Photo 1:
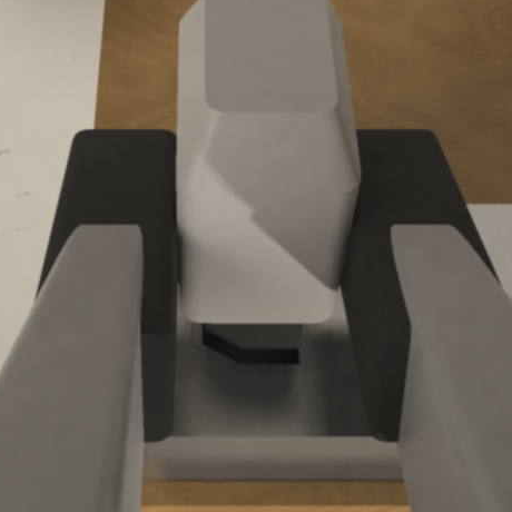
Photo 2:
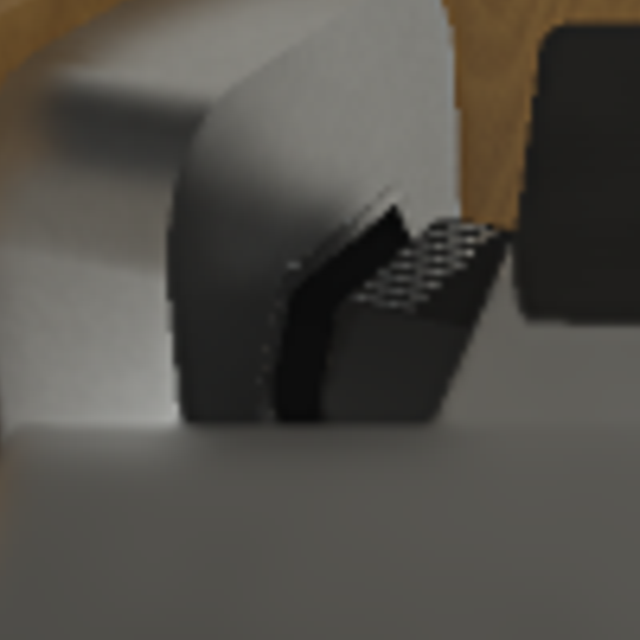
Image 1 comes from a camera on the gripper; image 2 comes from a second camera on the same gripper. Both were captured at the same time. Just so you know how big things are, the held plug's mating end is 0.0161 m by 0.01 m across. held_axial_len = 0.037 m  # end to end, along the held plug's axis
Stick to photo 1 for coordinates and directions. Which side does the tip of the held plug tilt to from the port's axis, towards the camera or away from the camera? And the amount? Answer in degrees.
0°

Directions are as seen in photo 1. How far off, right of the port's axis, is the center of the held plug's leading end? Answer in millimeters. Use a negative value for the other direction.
0
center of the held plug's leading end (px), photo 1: (249, 286)
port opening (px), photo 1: (248, 299)
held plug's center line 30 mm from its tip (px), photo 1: (264, 99)
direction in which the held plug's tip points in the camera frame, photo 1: [-0.01, 0.63, 0.77]
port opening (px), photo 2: (349, 332)
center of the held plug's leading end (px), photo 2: (392, 340)
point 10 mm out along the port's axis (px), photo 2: (517, 366)
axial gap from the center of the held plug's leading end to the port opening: 3 mm
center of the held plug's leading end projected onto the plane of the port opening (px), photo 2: (350, 332)
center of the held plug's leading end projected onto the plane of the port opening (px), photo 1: (248, 298)

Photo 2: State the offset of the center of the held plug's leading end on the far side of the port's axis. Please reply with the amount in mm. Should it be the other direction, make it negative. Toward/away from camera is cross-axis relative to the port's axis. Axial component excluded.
0
